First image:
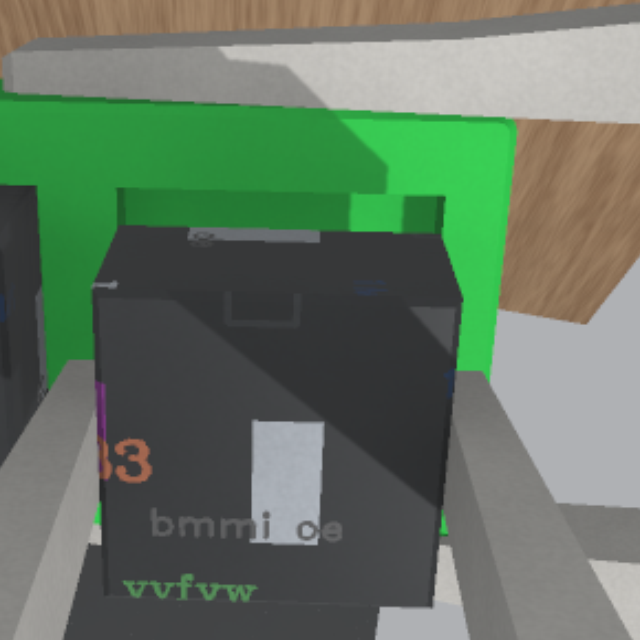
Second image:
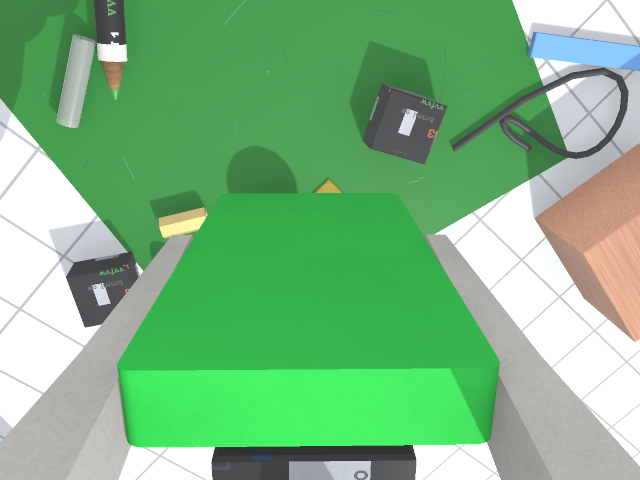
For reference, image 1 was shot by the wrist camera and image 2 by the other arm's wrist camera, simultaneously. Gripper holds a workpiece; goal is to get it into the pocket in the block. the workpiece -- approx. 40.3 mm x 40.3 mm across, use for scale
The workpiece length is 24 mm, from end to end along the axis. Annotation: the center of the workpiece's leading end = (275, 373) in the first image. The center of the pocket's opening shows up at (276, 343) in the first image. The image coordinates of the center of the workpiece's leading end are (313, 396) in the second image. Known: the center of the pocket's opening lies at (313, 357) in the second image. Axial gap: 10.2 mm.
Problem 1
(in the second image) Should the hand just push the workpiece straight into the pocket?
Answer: Yes. It's lined up and straight, so guide it straight in.
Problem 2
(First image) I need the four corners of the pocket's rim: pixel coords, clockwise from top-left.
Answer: (116, 187), (445, 195), (420, 485), (124, 475)
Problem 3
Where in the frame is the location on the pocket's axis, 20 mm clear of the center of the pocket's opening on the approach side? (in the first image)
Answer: (273, 405)
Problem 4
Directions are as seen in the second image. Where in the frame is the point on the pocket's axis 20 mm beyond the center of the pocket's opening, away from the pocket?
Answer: (313, 432)
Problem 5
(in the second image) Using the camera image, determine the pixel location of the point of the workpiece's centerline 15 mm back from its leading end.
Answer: (313, 450)
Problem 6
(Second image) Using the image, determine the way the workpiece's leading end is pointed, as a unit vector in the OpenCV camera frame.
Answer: [0.00, -0.95, -0.33]
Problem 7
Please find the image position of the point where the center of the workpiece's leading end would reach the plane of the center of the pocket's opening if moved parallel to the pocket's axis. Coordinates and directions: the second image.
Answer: (313, 357)
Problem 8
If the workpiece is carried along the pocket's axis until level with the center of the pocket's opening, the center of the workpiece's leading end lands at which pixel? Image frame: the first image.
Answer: (276, 343)
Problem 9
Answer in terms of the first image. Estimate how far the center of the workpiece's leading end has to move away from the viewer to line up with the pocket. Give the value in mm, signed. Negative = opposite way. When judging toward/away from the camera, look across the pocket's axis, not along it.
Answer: 0.0
